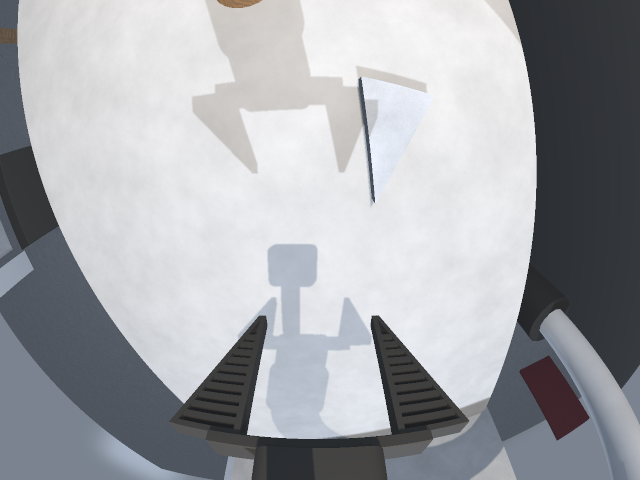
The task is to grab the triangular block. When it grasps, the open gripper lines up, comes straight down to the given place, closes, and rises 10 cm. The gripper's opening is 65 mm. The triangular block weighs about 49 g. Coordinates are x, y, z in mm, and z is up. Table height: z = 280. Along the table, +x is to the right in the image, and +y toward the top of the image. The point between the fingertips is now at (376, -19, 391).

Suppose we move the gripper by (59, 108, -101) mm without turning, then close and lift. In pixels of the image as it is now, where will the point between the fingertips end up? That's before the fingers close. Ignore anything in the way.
(389, 131)

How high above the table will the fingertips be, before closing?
10 mm

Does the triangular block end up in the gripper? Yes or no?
Yes
